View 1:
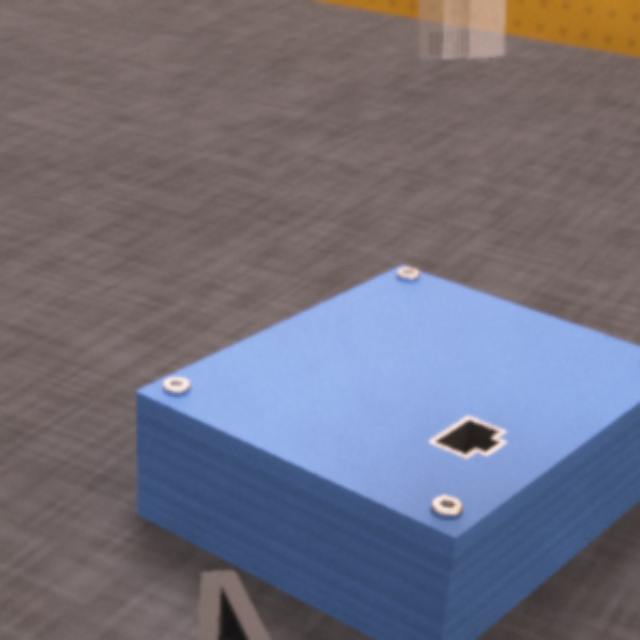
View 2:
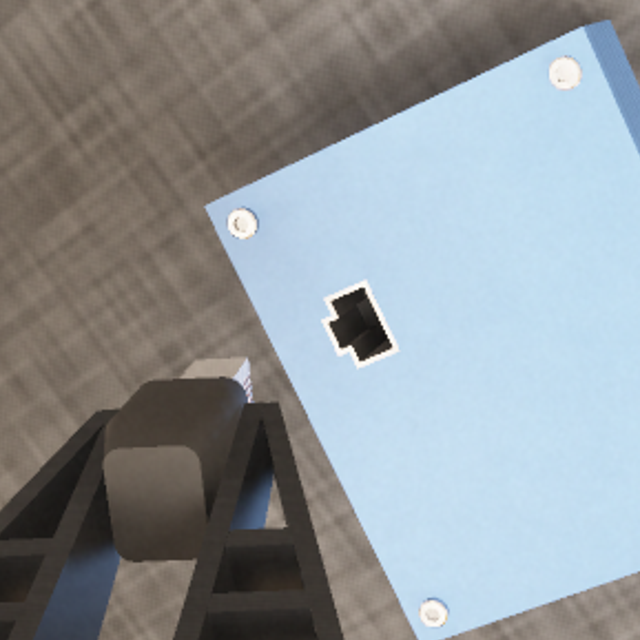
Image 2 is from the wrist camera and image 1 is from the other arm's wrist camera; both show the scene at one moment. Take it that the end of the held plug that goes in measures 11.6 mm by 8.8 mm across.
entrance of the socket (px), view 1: (467, 436)
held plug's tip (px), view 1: (461, 58)
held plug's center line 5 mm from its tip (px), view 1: (462, 24)
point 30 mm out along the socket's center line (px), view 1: (488, 285)
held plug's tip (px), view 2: (227, 402)
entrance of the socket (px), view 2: (361, 324)
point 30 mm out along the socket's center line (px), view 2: (298, 373)
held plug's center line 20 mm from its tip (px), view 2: (187, 459)
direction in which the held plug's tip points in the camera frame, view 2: [0.01, -0.27, 0.96]
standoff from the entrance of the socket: 67.3 mm
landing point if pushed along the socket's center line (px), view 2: (389, 284)
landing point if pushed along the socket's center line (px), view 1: (418, 430)

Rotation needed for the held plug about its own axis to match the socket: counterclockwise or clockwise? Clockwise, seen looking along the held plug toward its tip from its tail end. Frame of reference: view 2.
counterclockwise

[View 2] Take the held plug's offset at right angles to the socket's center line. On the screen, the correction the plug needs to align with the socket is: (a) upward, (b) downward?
(b) downward

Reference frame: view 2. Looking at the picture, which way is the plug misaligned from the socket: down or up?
Up

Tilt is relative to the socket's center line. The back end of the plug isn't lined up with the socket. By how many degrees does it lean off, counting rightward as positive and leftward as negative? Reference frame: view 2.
+11°

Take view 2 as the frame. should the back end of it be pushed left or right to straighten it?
left

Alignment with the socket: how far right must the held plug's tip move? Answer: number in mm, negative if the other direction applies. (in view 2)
-5.2

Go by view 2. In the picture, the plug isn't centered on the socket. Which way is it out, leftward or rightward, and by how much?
Rightward, 5.2 mm

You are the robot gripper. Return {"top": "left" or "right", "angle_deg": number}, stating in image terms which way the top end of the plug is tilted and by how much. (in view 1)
{"top": "left", "angle_deg": 6}
